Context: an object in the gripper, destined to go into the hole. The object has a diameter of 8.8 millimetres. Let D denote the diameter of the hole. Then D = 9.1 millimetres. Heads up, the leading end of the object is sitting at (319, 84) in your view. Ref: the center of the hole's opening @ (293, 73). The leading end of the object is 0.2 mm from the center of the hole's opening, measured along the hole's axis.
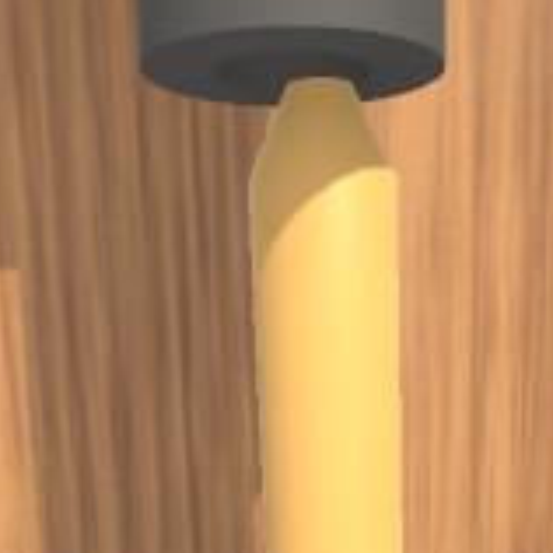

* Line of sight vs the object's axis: 78°

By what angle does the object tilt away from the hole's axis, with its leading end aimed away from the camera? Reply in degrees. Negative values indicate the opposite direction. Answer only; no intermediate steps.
-1
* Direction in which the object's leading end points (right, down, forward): [-0.03, -0.98, -0.21]
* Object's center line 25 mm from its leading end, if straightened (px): (325, 505)
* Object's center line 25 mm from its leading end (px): (332, 504)
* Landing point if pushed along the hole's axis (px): (319, 81)
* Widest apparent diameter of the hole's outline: 162 px
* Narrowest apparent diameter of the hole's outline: 43 px

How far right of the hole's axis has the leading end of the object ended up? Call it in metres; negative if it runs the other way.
0.0015

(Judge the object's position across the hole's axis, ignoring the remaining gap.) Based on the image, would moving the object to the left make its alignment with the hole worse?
No
